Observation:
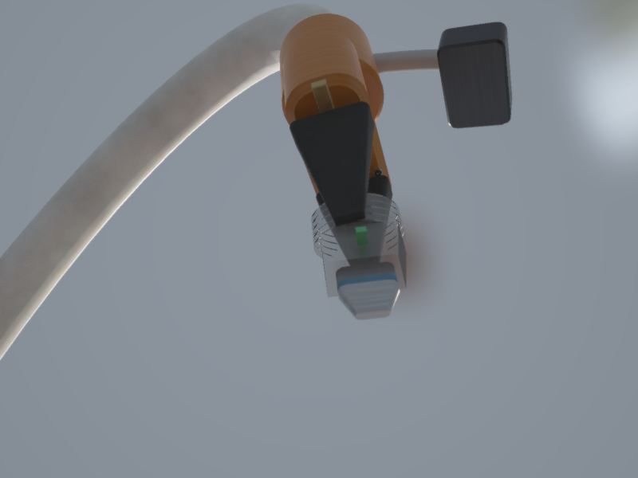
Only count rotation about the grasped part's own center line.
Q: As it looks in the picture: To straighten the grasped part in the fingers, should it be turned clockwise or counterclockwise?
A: counterclockwise
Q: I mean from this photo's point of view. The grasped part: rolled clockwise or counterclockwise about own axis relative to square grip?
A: clockwise
